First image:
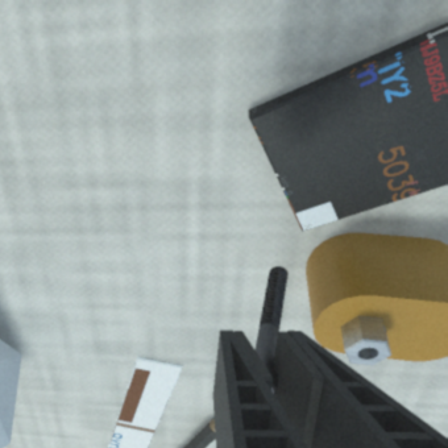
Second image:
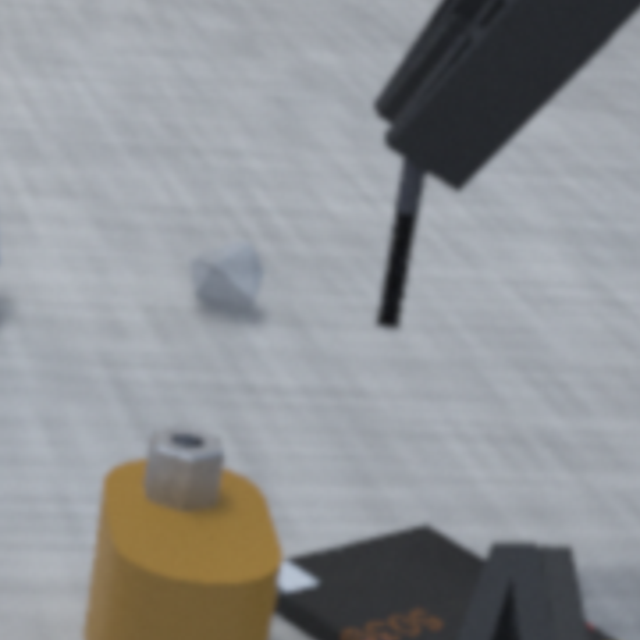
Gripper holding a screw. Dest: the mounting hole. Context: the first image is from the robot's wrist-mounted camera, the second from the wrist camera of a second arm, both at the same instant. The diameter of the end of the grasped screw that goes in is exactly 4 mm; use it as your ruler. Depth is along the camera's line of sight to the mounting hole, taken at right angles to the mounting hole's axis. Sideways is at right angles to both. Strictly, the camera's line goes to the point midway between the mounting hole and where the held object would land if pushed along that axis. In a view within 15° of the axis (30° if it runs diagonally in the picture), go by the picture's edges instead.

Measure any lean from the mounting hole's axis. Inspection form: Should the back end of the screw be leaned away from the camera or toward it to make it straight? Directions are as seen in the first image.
The back end should be leaned 5° away from the camera.

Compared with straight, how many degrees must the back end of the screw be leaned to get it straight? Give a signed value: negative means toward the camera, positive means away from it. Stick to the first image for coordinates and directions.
+5°

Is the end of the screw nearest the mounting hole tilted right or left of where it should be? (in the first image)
right

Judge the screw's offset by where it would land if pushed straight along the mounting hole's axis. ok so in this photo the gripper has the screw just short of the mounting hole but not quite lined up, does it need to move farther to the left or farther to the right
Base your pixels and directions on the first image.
farther to the right

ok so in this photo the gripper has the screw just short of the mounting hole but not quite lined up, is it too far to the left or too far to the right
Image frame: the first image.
too far to the left

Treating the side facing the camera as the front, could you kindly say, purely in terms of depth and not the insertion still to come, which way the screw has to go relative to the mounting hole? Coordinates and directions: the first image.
Toward the back

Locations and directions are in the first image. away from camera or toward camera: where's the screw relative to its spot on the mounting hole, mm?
toward camera, 42 mm

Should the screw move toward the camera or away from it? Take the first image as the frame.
away
